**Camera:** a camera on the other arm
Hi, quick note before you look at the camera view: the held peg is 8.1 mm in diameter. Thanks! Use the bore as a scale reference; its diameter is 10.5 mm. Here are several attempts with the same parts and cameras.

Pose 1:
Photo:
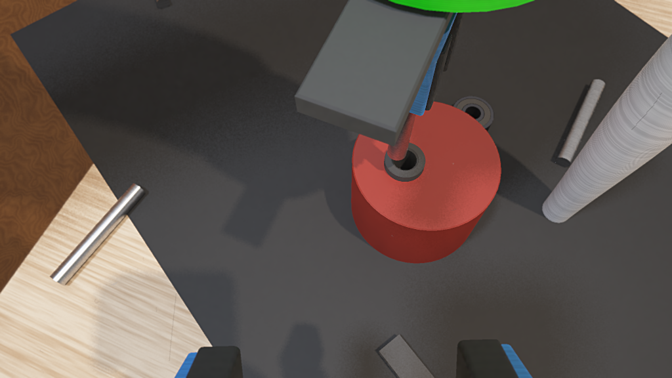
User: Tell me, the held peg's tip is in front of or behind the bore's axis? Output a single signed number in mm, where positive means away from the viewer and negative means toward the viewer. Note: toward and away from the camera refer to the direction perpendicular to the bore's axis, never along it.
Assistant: -4.0
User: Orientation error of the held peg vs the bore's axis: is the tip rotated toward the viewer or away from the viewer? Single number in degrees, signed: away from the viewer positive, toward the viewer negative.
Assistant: -3
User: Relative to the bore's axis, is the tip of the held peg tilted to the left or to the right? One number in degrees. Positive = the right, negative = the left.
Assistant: -1
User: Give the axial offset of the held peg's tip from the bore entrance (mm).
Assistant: 11.2 mm

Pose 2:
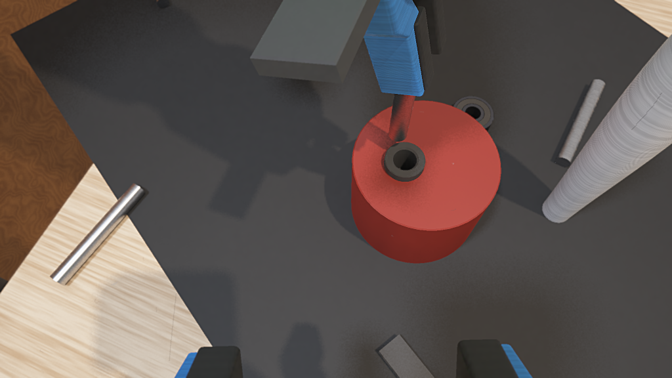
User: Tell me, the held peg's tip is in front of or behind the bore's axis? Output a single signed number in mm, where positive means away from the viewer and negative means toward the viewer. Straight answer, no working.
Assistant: +7.6
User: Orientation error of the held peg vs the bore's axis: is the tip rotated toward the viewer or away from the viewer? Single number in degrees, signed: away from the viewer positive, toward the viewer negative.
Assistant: 0
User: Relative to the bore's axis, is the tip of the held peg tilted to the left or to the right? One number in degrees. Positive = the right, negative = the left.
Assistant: 0
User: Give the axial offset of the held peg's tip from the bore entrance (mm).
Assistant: 7.2 mm

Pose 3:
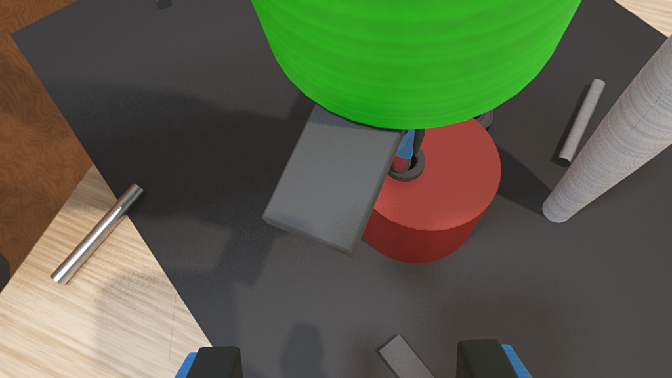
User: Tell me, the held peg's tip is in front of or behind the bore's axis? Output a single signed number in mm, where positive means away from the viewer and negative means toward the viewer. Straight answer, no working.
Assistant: -3.8
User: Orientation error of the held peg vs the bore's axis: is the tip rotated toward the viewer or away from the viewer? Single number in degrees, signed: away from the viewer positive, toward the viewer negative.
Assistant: +9
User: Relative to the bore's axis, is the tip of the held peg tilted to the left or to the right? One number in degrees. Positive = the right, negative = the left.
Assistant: +3
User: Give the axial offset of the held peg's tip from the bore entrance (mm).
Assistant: 2.0 mm

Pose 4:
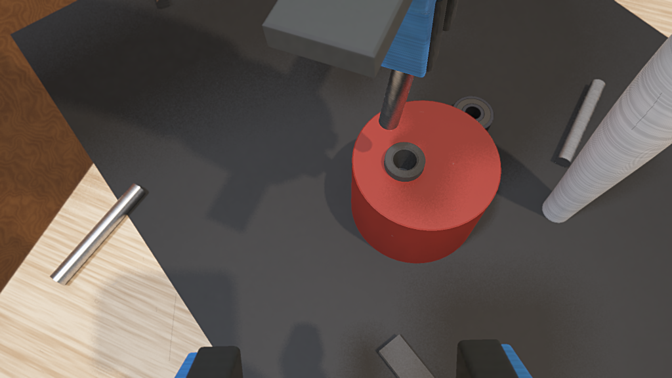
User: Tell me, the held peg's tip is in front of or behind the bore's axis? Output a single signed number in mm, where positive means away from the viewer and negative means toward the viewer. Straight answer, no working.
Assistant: +1.4
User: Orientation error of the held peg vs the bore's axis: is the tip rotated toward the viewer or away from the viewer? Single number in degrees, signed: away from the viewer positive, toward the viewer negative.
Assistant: -2
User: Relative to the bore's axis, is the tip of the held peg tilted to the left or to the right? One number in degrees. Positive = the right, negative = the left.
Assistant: -5
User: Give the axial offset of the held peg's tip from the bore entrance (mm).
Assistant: 24.9 mm

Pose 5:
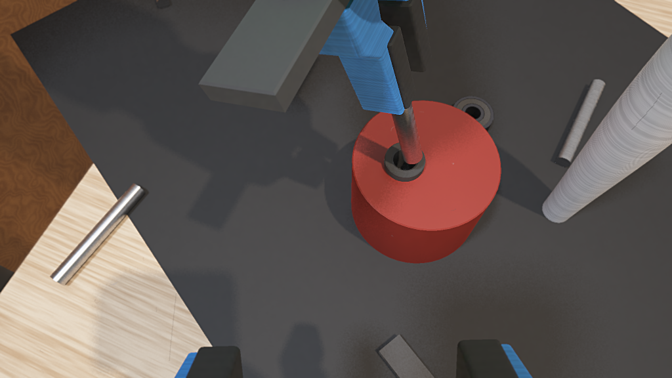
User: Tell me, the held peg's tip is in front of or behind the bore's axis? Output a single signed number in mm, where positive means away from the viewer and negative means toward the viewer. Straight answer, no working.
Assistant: -2.4
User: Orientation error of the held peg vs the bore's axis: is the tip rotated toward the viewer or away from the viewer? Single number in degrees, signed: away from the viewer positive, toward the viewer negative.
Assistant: -2
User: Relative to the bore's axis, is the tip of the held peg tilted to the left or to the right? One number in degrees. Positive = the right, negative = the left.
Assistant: +15
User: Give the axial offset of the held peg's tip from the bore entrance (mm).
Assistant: 7.9 mm

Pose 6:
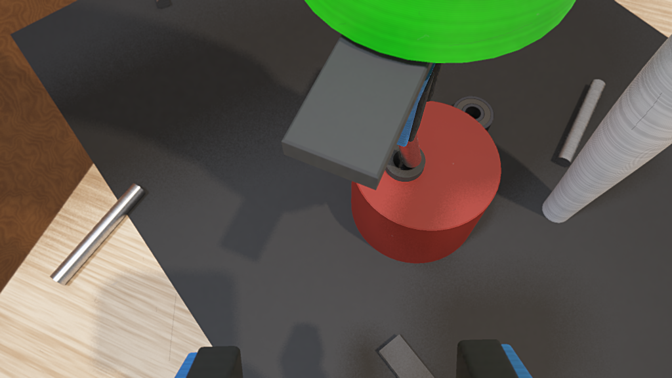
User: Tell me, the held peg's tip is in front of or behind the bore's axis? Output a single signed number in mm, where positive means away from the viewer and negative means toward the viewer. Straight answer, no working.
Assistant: -1.5
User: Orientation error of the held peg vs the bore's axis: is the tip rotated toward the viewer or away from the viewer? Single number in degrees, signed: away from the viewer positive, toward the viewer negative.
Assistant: +7
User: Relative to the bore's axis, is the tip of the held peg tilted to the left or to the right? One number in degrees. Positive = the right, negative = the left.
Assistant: +11
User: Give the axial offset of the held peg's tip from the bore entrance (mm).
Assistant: 3.9 mm

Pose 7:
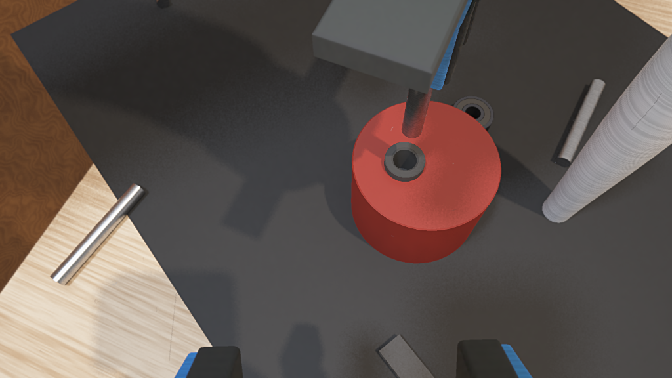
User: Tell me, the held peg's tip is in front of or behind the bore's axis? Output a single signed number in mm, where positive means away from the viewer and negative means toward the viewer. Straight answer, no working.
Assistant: 0.0
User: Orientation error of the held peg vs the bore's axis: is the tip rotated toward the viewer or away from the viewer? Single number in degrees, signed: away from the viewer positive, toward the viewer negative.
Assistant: 0
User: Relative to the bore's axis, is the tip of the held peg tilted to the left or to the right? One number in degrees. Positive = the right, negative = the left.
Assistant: 0
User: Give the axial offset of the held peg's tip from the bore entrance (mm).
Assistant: 24.0 mm

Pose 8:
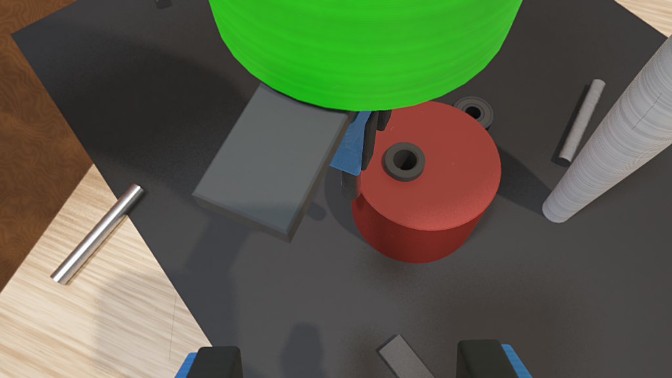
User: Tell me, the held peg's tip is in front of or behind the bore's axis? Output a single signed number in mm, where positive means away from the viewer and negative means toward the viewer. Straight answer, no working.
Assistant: -19.5
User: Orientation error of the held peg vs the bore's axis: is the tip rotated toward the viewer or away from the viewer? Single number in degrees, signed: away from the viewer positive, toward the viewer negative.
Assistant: 0
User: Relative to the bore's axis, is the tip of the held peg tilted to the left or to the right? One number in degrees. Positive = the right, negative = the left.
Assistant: 0
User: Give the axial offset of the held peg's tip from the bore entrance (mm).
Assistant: 1.1 mm
